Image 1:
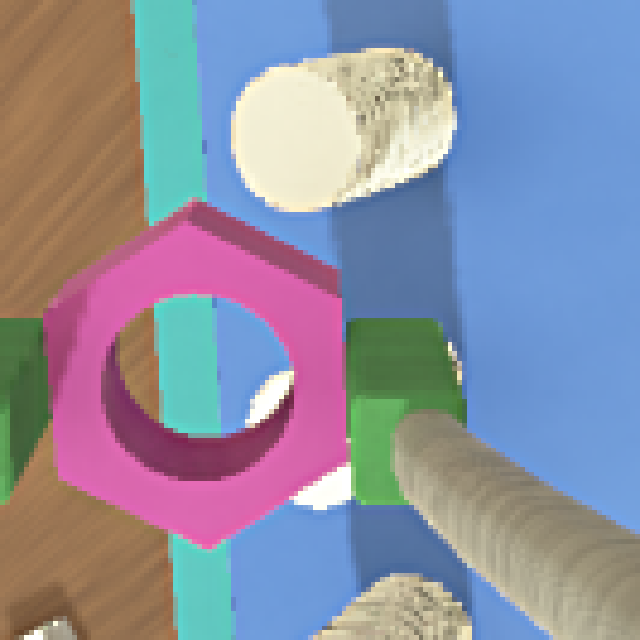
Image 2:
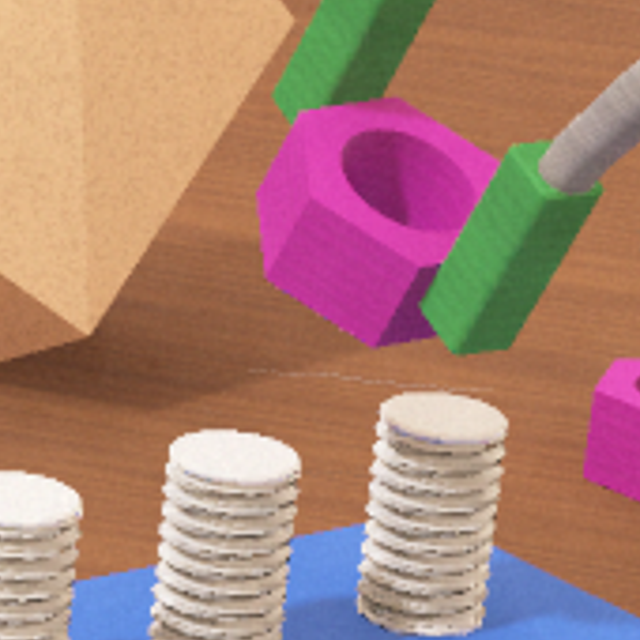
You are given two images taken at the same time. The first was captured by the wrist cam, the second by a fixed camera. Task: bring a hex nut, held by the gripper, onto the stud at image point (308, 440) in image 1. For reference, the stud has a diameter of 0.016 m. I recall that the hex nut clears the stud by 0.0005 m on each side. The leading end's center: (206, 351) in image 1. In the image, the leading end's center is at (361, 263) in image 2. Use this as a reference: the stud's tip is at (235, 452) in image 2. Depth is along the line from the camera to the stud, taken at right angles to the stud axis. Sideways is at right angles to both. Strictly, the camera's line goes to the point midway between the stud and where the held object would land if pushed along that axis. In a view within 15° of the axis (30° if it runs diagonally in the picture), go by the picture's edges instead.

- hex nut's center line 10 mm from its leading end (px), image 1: (200, 378)
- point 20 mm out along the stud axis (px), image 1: (213, 497)
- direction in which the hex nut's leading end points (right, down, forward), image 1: [0.00, -0.21, 0.98]
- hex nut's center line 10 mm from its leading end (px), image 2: (396, 202)
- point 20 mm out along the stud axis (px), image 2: (253, 290)
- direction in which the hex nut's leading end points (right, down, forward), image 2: [-0.32, 0.68, 0.66]
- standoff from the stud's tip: 0.0217 m
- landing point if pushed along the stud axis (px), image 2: (341, 437)
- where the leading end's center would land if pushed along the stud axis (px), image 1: (311, 303)

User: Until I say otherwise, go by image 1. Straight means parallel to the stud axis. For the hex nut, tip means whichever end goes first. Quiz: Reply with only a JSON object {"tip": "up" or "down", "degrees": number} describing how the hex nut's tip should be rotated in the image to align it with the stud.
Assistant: {"tip": "down", "degrees": 13}

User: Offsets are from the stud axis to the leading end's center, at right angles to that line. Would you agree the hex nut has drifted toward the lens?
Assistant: Yes

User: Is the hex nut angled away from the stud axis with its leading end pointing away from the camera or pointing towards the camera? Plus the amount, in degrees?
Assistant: 24° away

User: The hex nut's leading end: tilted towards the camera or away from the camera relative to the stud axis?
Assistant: away

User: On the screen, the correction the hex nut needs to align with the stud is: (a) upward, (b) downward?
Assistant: (b) downward

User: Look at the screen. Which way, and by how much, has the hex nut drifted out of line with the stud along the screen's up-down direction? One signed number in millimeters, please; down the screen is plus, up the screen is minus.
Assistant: -12.8 mm

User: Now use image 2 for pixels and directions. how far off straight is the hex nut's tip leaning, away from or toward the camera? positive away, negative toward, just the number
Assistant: +21°
